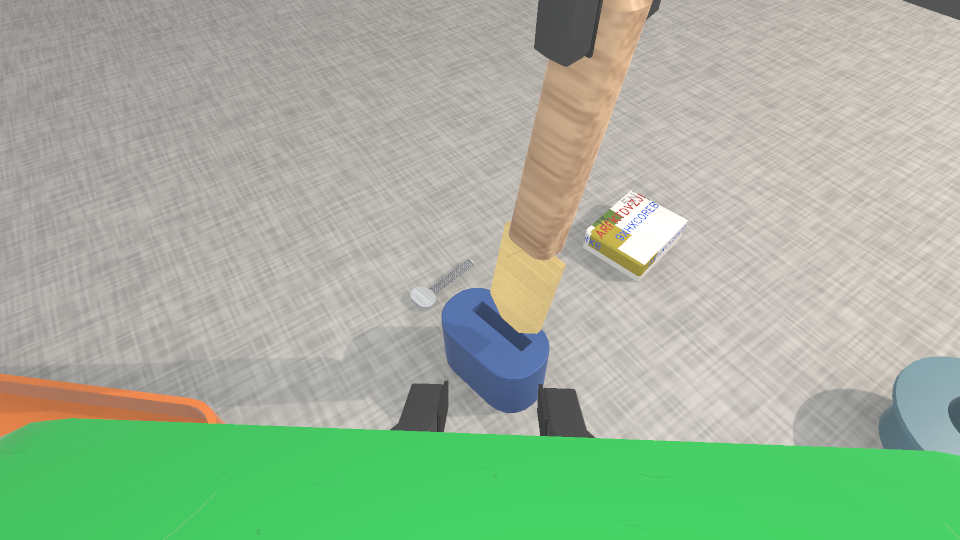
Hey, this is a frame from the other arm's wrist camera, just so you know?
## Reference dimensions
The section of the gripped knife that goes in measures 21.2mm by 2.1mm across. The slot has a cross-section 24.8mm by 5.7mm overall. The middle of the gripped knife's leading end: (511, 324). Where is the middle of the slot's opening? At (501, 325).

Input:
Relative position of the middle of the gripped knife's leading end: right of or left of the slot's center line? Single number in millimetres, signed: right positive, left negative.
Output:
3.4
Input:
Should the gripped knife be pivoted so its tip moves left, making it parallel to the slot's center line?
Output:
no
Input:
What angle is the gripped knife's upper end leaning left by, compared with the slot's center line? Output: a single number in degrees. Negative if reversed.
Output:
-7
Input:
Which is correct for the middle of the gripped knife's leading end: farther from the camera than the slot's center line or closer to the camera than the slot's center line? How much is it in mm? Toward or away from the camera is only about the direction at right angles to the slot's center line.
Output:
closer, 3.9 mm
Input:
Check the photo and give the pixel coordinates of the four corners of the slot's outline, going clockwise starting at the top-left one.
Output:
(471, 309), (482, 301), (532, 341), (521, 351)
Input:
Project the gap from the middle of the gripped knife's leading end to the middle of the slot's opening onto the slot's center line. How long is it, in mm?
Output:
6.9 mm
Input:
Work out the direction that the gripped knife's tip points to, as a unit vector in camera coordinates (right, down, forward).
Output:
[-0.12, 0.63, 0.77]
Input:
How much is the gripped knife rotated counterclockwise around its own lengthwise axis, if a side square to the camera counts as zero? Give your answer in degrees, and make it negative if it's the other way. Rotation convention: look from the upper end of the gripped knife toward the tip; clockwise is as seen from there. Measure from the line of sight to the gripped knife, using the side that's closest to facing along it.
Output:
-30
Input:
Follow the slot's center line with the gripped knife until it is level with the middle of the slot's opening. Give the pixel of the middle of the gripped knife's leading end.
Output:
(510, 335)
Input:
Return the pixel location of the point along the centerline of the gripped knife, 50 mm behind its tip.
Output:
(541, 221)
